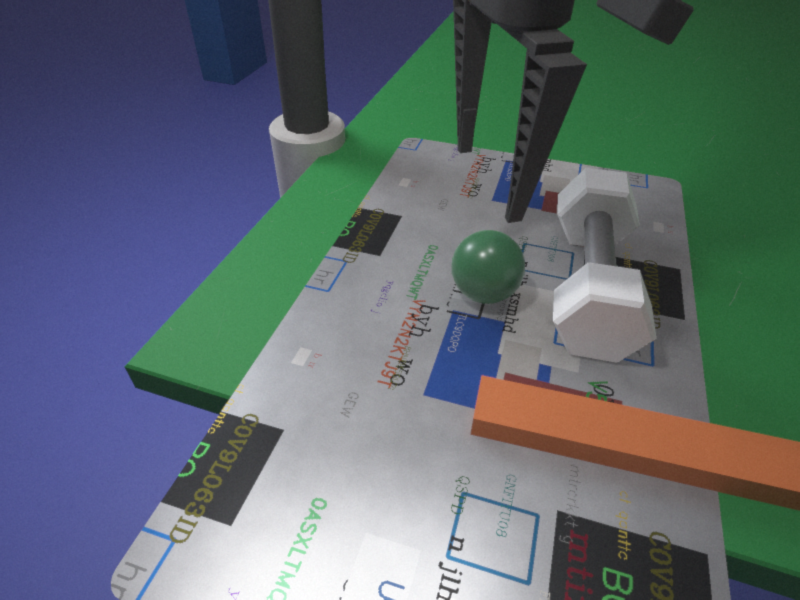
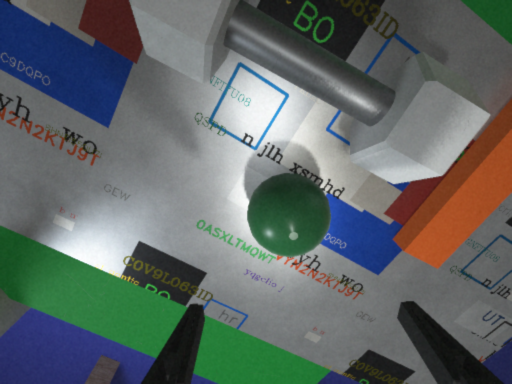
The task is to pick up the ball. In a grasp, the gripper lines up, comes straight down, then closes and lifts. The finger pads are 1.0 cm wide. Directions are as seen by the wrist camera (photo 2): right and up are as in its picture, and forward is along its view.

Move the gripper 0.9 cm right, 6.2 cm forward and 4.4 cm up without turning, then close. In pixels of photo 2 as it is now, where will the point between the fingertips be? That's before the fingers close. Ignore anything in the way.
(298, 207)

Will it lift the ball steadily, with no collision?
Yes
